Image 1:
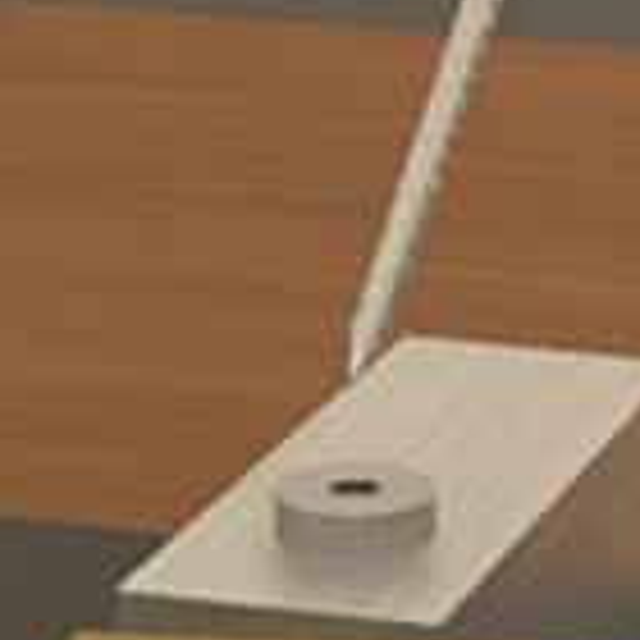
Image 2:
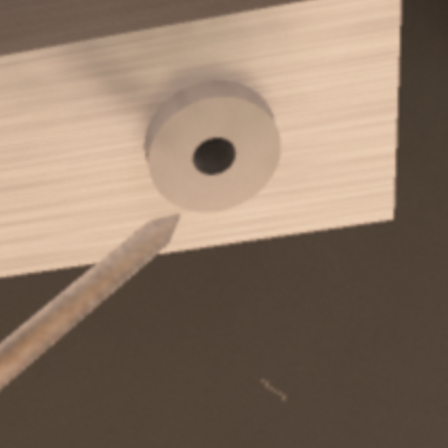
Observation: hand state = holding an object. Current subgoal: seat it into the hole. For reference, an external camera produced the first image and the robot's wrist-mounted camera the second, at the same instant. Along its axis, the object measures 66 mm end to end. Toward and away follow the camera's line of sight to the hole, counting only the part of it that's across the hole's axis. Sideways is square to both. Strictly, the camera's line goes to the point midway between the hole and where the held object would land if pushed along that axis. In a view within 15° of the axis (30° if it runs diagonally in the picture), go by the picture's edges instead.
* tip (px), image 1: (350, 387)
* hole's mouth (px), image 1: (355, 488)
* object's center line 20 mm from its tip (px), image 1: (421, 177)
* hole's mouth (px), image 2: (214, 156)
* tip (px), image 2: (178, 215)
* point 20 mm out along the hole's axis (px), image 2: (242, 256)
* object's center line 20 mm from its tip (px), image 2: (83, 296)
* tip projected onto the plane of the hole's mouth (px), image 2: (170, 180)
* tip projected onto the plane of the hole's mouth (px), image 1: (350, 468)

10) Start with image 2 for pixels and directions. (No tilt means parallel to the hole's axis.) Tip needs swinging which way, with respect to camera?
Toward the camera.

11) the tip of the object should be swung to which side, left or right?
left

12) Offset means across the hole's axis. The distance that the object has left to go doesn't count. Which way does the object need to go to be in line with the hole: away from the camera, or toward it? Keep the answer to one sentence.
It needs to go toward the camera.

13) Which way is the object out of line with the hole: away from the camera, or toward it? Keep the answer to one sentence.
It is out of line away from the camera.

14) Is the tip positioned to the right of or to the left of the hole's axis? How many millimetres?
5.1 mm left

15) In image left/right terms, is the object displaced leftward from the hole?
Yes

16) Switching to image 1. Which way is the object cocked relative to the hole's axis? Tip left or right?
left

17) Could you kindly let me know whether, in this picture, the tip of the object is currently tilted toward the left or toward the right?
The tip is tilted toward the left.
